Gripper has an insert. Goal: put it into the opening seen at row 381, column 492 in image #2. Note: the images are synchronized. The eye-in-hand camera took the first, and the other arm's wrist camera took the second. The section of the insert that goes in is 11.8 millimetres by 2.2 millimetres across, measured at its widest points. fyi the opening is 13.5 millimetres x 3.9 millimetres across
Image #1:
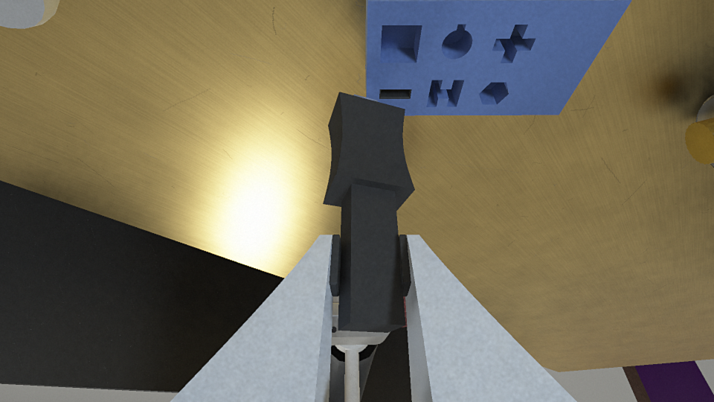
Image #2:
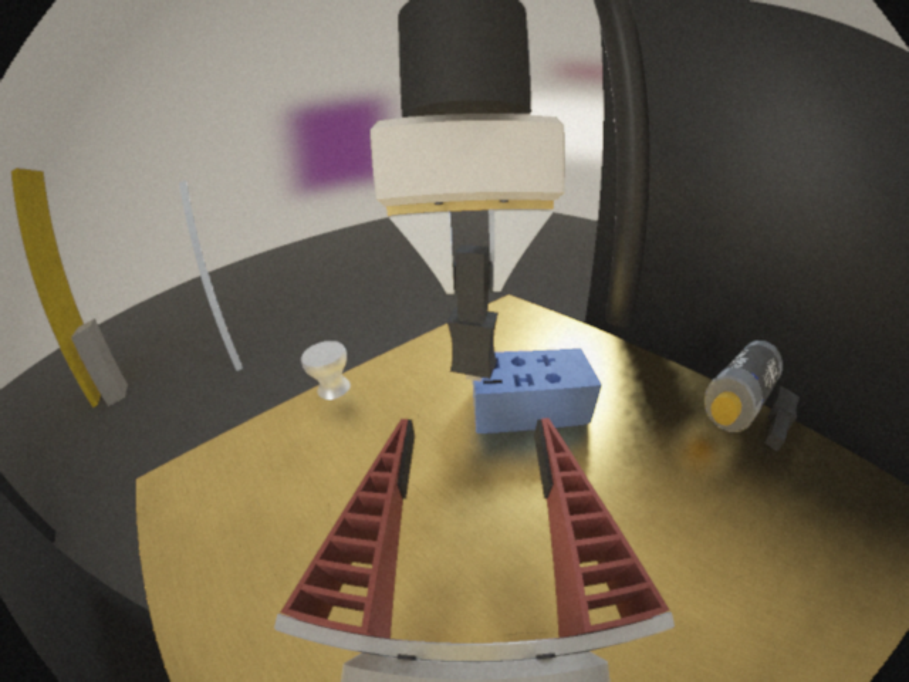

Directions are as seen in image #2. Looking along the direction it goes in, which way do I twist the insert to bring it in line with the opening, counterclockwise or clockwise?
Twist it 19° counterclockwise.

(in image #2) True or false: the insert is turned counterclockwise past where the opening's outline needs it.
False

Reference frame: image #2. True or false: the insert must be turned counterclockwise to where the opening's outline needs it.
True

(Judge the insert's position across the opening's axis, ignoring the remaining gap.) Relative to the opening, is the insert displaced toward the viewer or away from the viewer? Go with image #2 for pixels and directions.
Toward the viewer

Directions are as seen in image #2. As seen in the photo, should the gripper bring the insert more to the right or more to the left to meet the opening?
It should bring it more to the right.

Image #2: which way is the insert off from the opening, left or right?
left

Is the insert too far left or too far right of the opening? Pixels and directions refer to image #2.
left

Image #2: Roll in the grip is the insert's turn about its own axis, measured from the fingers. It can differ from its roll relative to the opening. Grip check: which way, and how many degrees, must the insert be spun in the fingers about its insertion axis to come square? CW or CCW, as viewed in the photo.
CCW 19°

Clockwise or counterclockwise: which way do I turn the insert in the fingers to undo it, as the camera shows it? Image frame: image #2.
counterclockwise

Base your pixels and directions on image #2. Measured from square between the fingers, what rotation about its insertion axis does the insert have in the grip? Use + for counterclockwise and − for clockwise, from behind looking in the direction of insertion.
-19°

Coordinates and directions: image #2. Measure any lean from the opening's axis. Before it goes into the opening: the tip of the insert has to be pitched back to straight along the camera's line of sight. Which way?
Toward the lens
